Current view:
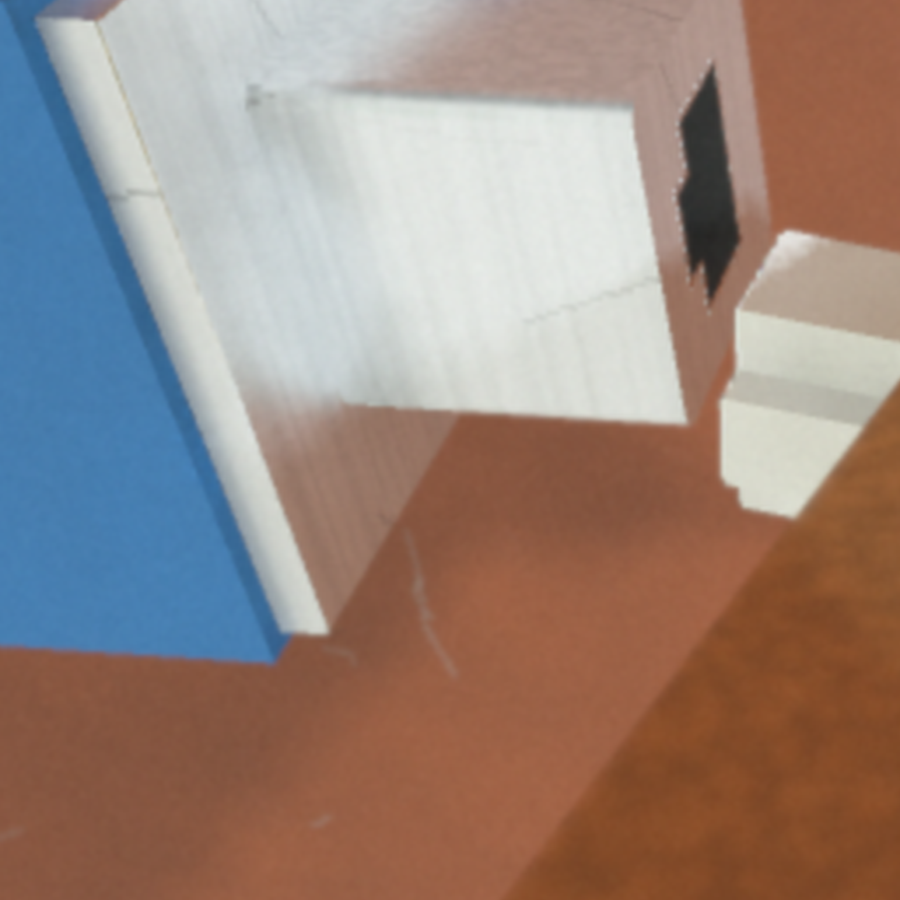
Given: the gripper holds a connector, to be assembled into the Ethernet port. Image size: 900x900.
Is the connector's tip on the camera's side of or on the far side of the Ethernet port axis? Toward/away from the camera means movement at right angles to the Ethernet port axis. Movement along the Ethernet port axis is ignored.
Camera's side
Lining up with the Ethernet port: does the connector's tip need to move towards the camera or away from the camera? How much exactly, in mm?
Away, 22.7 mm
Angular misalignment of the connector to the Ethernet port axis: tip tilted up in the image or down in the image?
Up
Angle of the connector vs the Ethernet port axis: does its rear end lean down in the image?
Yes
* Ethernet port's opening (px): (711, 185)
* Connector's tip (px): (758, 369)
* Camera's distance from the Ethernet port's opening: 11.2 cm
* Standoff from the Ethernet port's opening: 9.3 mm
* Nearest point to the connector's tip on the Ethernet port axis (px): (868, 194)
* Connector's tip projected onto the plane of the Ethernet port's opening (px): (561, 357)
